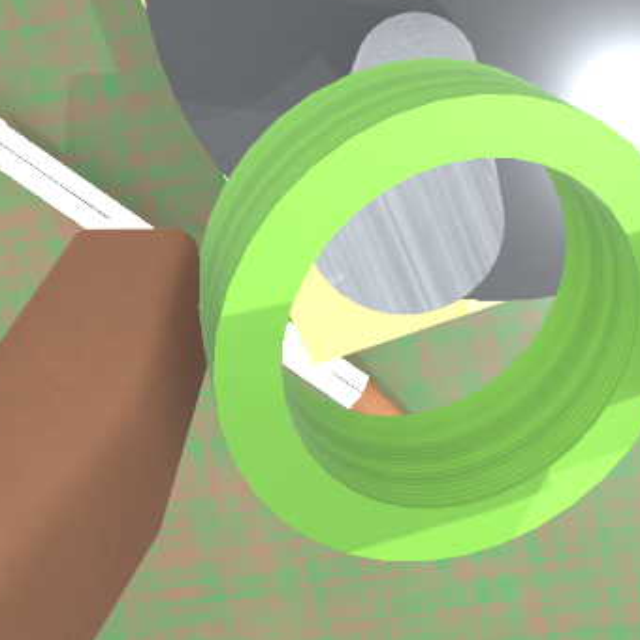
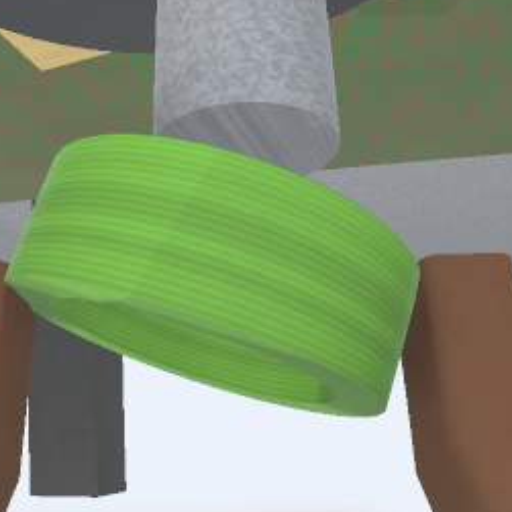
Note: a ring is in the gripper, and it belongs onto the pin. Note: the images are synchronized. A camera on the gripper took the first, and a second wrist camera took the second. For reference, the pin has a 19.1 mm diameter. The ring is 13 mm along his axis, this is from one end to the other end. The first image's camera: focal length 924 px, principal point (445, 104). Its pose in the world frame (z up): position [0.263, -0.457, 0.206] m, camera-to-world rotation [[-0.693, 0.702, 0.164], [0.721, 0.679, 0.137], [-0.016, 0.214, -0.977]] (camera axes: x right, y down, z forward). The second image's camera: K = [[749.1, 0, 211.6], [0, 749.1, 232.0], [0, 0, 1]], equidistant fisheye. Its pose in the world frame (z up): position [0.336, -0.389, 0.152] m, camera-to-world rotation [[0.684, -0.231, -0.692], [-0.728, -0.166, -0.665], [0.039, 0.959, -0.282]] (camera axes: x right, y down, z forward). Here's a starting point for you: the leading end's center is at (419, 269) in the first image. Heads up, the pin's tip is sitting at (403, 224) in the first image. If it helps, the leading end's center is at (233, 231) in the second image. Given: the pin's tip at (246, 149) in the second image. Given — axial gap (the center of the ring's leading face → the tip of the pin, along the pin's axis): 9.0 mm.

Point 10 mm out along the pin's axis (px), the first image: (399, 272)
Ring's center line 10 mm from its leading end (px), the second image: (200, 328)
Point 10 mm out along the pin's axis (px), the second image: (249, 241)
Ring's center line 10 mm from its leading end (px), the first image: (459, 322)
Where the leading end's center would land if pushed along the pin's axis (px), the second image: (231, 148)
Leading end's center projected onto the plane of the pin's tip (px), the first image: (420, 226)
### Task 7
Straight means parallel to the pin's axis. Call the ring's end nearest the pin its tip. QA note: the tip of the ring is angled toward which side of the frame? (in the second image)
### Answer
Right
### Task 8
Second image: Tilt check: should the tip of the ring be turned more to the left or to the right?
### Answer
left
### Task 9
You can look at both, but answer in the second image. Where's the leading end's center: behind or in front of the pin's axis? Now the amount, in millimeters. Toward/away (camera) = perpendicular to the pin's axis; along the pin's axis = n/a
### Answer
0 mm
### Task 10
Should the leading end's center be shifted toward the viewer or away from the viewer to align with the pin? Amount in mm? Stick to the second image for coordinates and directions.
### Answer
0 mm
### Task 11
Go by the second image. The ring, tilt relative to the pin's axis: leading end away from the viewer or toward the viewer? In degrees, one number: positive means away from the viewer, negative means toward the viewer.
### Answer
-1
